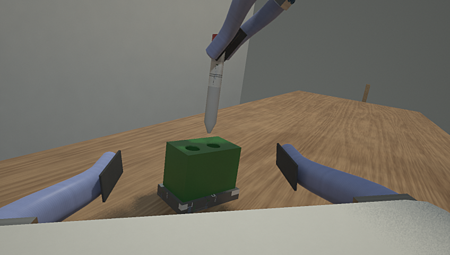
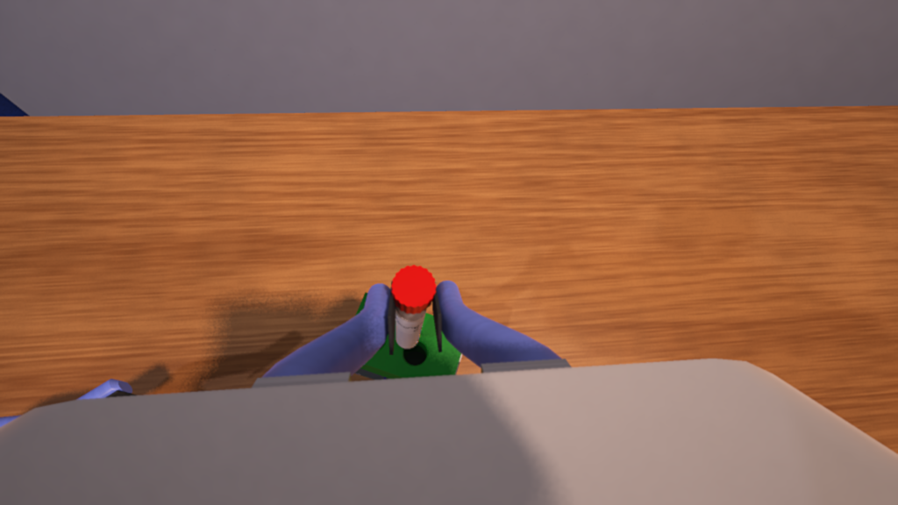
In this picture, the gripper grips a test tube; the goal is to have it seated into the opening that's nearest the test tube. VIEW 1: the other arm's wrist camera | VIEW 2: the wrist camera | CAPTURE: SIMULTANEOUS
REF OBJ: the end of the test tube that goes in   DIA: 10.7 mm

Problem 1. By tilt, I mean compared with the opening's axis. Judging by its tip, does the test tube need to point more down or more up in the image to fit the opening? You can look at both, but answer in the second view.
up

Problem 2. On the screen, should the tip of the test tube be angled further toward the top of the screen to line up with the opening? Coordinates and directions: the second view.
Yes

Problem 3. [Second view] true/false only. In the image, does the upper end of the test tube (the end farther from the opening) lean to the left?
false

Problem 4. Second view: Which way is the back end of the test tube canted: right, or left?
It's canted right.

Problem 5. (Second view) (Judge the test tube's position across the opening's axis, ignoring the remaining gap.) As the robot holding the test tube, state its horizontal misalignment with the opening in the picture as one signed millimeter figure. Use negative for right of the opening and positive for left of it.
+4.2 mm

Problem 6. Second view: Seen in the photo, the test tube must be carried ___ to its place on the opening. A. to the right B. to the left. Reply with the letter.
A

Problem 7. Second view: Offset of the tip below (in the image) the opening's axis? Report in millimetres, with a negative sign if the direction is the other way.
-3.9
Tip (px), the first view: (208, 133)
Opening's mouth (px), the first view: (213, 145)
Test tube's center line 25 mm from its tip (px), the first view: (212, 104)
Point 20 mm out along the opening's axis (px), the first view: (216, 123)
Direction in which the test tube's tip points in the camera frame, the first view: [-0.13, 0.97, 0.20]
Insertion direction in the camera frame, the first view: [-0.13, 0.96, 0.25]
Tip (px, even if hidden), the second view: (406, 341)
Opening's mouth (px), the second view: (415, 352)
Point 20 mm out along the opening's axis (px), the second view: (415, 346)
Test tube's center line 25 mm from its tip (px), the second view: (408, 329)
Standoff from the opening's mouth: 11.0 mm
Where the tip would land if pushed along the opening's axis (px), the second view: (407, 344)
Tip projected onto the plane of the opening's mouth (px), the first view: (207, 145)
